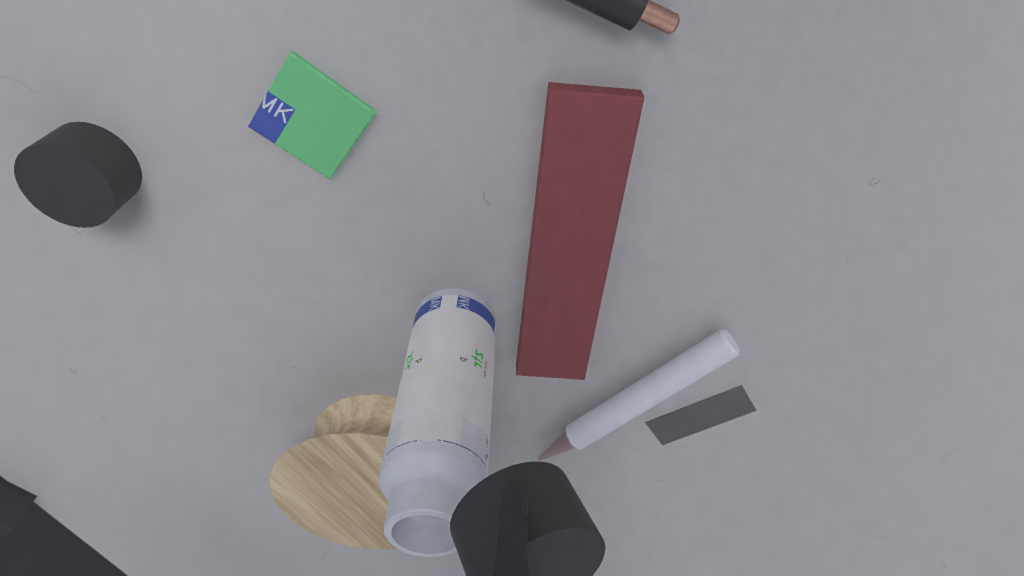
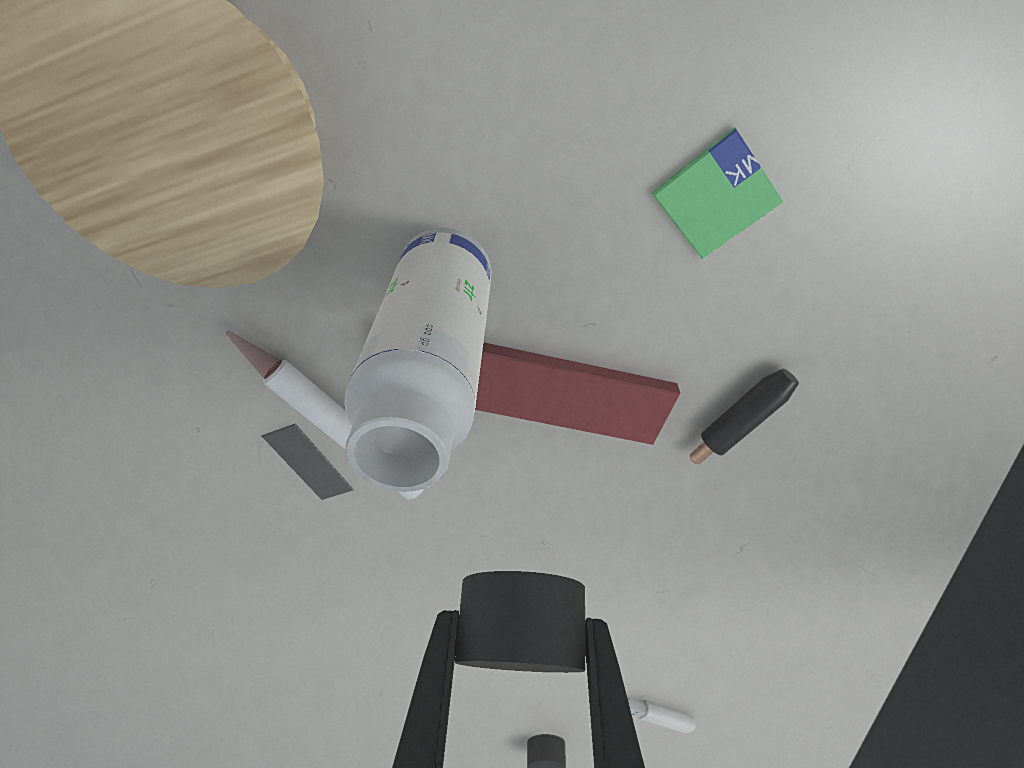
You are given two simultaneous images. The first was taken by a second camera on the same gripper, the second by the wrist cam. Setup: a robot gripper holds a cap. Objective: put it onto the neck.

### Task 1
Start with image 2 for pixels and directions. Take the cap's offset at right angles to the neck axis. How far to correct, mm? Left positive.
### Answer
30.9 mm
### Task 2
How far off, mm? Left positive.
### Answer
-30.9 mm
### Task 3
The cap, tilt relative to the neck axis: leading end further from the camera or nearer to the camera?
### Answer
nearer
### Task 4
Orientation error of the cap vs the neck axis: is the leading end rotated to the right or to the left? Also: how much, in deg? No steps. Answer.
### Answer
left, 1 degree
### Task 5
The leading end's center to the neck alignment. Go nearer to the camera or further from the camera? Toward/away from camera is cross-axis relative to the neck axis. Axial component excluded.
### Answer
nearer
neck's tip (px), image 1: (426, 535)
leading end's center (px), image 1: (510, 506)
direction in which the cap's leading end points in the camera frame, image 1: [-0.38, -0.53, 0.76]
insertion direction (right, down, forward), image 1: [0.02, -0.60, 0.80]
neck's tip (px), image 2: (397, 457)
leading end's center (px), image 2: (523, 583)
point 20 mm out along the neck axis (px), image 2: (377, 533)
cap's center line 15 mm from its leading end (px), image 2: (520, 657)
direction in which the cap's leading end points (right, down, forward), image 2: [0.06, -0.87, 0.49]
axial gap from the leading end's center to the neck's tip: 12.0 mm
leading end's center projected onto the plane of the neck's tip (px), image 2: (524, 539)
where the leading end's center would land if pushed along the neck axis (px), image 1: (511, 460)
